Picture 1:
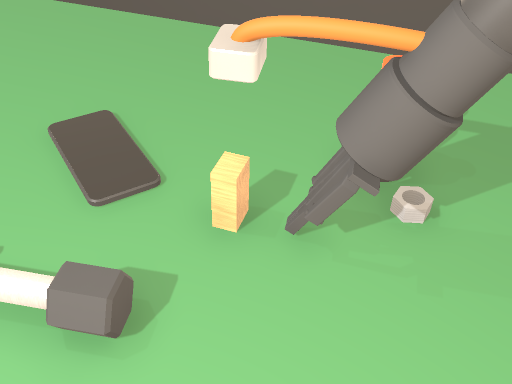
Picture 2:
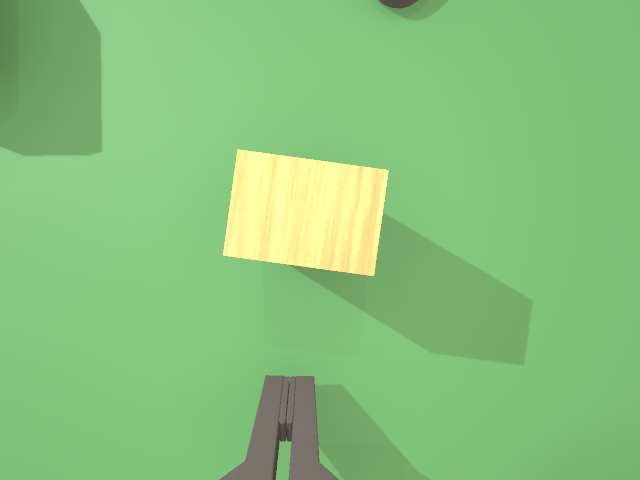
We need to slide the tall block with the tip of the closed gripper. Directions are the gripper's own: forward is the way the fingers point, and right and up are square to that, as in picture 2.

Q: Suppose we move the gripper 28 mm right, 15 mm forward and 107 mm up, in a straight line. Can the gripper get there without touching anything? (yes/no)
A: no

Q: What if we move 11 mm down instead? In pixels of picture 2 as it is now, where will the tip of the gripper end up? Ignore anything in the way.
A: [290, 406]

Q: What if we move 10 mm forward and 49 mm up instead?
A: [289, 248]

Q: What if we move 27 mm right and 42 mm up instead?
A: [381, 287]
